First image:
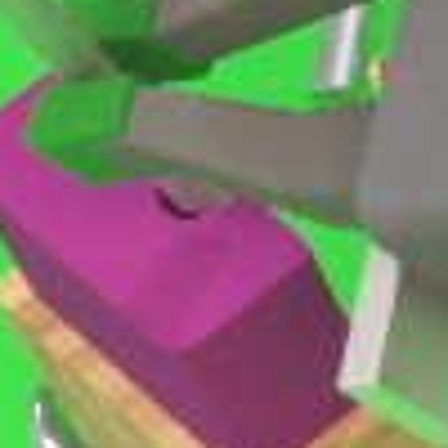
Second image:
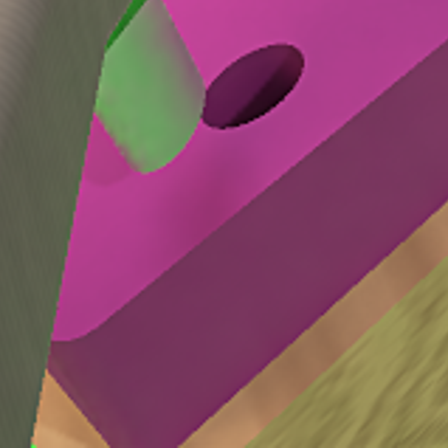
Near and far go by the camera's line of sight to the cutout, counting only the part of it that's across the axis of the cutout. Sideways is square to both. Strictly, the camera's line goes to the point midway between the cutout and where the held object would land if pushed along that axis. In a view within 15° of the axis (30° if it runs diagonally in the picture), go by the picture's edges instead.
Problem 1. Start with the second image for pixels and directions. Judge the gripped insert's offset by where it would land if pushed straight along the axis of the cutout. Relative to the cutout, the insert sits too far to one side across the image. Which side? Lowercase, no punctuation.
left

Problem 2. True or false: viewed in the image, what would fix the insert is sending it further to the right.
True

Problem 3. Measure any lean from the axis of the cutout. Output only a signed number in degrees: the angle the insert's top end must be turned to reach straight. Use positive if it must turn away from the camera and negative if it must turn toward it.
-8

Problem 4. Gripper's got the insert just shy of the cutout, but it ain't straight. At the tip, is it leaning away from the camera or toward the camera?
Toward

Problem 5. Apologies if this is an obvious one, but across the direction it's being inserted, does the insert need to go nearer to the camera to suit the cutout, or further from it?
further

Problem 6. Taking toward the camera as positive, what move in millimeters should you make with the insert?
-4 mm

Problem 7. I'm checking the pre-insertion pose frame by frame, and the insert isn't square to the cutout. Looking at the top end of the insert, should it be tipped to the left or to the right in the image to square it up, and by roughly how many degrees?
To the right, about 7°

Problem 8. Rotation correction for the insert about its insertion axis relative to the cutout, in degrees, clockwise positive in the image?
+35

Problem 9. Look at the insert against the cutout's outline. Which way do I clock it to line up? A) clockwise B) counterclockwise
A

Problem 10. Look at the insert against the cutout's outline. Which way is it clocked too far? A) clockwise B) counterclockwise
B
